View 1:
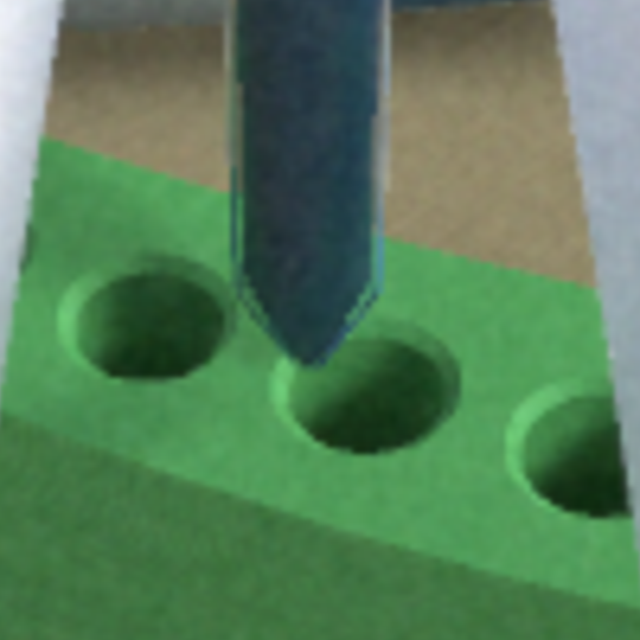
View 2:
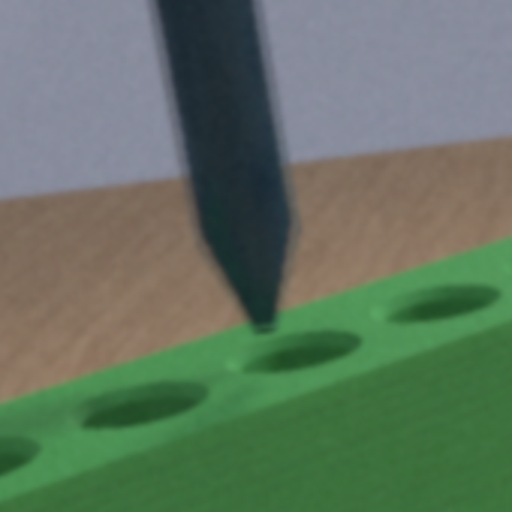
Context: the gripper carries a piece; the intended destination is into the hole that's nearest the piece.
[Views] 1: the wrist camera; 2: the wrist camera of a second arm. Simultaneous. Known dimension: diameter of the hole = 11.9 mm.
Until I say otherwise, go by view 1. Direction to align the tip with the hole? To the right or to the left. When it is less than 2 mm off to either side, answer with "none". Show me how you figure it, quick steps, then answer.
Tip at (307, 359), hole at (366, 384)
Gap along the axis ≈ 3.5 mm
Pushed straight in, it lands at (309, 386)
Its miss has a component of 57.2 px to the left
Scale that way ≈ 13.38 px/mm
Offset = 57.2 / 13.38 = 4.3 mm
Answer: Right
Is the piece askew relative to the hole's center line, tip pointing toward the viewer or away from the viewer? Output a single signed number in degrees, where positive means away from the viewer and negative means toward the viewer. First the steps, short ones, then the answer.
If it were straight, the piece would be seen about 39° from end-on
It's seen about 40° from end-on
Its rear end leans 40 - 39 = 1° away from the viewer, so its tip points toward the viewer
Answer: -1
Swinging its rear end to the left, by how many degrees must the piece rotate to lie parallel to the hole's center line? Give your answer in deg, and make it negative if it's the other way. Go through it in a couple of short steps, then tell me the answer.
Tip at (307, 359)
30 mm back along its center line: (307, 70)
If it were straight, that would be at (289, 77)
The difference has a component of 18.1 px to the right
At about 15.5 px/mm, that's 18.1 / 15.5 = 1.2 mm
Its rear end leans asin(1.2 / 30) = 2° that way, so its tip points to the left
Answer: 2
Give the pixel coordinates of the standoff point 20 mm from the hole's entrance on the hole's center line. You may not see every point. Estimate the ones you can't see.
(360, 212)
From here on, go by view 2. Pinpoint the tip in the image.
(265, 331)
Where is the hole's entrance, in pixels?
(294, 351)
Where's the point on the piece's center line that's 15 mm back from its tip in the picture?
(237, 180)
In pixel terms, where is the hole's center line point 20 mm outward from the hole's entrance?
(258, 155)
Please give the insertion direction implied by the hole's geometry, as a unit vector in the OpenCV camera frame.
[0.14, 0.90, 0.41]
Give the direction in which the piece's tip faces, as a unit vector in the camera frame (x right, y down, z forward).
[0.14, 0.92, 0.37]
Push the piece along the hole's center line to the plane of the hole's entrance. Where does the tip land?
(271, 364)
